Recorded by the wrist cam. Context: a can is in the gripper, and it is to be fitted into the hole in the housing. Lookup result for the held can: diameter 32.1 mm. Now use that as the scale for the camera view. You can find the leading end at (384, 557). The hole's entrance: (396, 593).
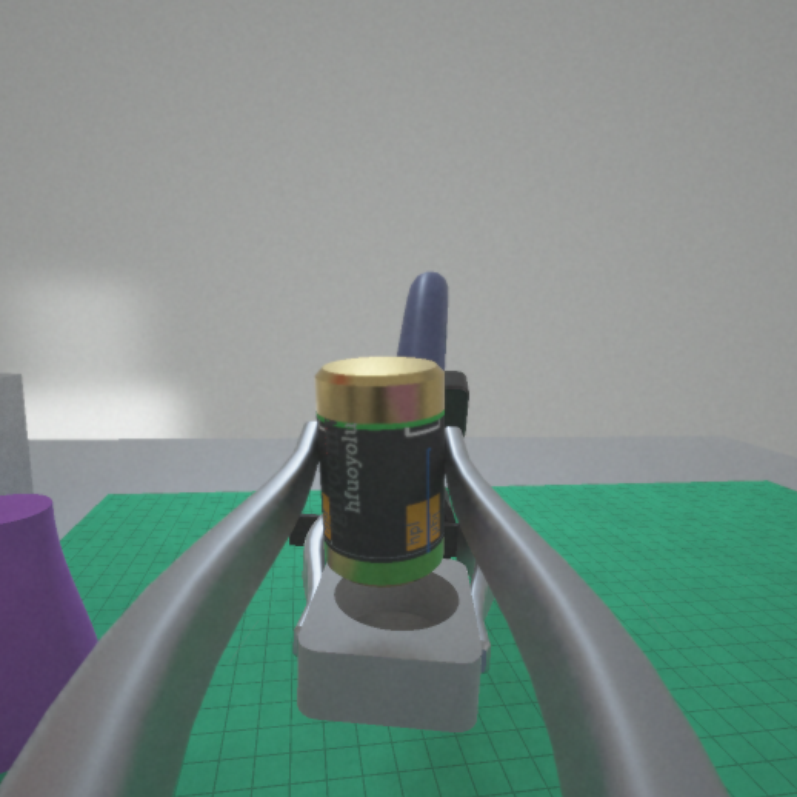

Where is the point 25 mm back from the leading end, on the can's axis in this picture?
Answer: (382, 470)
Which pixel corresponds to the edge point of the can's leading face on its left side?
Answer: (333, 557)
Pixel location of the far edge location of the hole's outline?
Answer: (396, 564)
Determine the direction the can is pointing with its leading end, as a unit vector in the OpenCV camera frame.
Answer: [0.02, 0.97, 0.24]
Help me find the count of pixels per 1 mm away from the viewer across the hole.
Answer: 1.8
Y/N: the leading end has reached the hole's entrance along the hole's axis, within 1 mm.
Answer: no
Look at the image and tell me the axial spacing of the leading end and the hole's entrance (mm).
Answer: 17.1
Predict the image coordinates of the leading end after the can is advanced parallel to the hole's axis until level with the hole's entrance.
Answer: (382, 614)
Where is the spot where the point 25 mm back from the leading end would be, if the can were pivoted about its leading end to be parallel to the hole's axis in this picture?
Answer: (387, 468)
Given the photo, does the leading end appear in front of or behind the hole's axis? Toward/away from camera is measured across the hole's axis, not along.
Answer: in front
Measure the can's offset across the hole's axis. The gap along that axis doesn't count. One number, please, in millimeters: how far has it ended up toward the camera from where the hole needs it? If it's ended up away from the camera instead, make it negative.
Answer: +11.6 mm
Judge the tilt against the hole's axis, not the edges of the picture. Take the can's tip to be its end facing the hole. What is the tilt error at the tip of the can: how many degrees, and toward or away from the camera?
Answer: 4.5° away from the camera
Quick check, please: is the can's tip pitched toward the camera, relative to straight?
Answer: No
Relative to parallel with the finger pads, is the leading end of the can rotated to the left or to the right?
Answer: right
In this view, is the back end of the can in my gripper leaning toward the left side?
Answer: Yes
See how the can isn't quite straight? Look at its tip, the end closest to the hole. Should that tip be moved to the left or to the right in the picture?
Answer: Left
